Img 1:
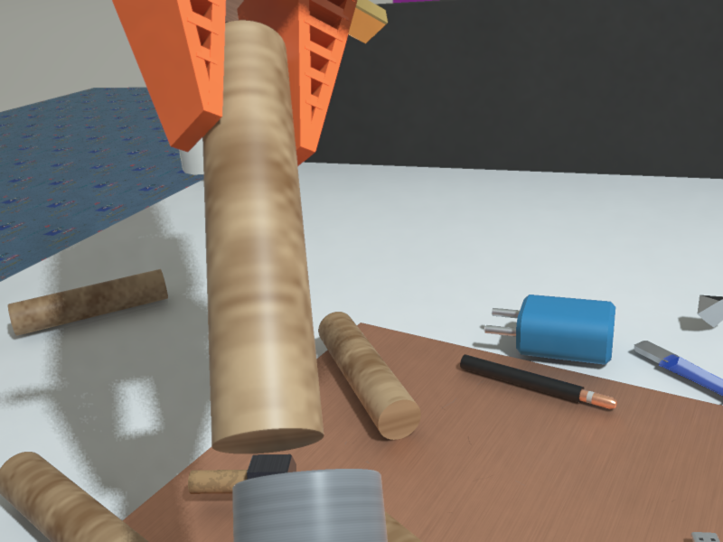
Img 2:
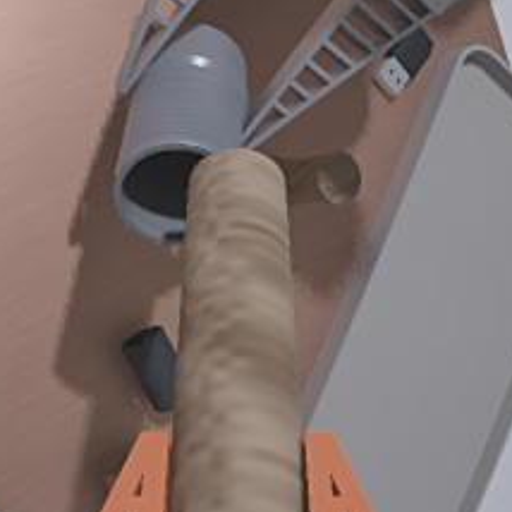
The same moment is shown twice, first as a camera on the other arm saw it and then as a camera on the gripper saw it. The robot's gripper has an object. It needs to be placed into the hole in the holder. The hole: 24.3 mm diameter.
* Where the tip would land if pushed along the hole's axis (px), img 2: (236, 172)
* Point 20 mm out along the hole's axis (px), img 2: (171, 256)
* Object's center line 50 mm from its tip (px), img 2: (236, 382)
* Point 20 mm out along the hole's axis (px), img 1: (301, 376)
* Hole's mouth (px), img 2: (177, 196)
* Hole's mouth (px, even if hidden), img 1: (307, 479)

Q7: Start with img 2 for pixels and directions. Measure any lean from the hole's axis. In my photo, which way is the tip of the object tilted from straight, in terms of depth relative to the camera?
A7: Toward the camera

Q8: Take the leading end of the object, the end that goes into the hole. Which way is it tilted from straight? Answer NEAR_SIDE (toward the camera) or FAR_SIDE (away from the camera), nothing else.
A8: NEAR_SIDE
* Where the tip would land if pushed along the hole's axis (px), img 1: (269, 474)
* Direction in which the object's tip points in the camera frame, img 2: [0.00, -0.83, 0.55]
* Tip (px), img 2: (236, 187)
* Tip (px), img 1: (268, 441)
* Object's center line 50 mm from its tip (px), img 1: (252, 196)

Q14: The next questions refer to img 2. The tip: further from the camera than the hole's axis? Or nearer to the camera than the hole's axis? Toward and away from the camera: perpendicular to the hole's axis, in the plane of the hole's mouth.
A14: Nearer

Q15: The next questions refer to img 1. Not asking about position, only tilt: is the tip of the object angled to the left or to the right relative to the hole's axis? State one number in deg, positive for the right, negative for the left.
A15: 1

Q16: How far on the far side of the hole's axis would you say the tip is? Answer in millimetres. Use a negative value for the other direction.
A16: -12.3

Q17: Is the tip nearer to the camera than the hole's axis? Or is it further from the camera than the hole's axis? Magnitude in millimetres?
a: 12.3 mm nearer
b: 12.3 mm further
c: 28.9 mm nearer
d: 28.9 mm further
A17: a
